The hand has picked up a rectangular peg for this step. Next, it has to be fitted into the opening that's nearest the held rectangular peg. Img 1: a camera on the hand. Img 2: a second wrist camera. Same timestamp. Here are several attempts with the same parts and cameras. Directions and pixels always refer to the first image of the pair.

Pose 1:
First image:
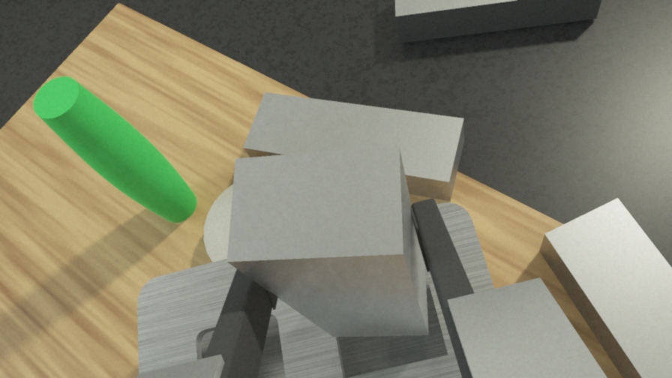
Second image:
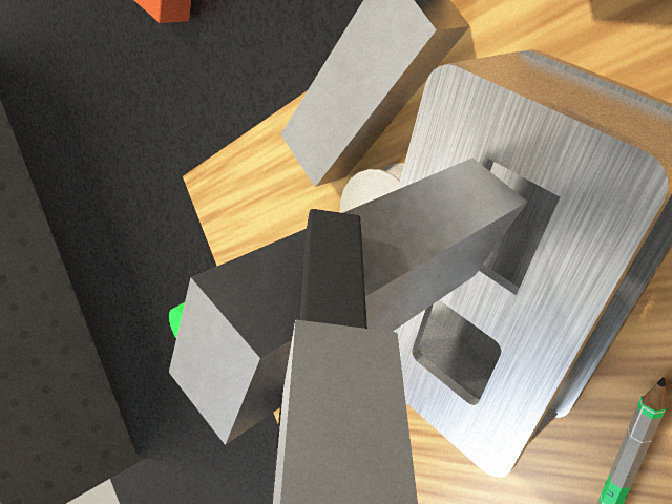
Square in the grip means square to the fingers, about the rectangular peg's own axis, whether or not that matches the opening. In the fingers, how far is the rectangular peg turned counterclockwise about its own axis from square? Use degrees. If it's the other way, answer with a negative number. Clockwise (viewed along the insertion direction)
-12
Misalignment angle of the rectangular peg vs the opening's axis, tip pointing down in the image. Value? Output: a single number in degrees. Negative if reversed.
-3
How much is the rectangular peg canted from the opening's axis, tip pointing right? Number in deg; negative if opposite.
-1
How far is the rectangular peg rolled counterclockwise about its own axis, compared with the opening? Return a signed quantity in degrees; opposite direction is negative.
-12

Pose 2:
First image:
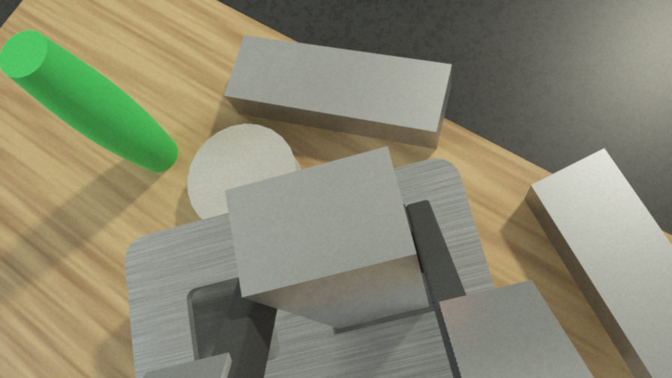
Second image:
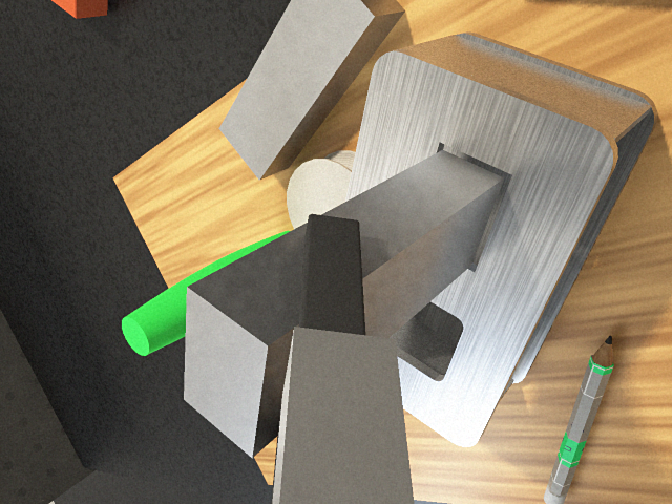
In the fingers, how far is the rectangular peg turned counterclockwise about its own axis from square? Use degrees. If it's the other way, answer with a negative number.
0
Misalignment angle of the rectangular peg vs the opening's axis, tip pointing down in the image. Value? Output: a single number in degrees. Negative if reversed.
0
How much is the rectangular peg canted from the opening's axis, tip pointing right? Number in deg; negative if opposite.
0
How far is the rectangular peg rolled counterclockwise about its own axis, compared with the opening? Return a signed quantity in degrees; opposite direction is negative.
0
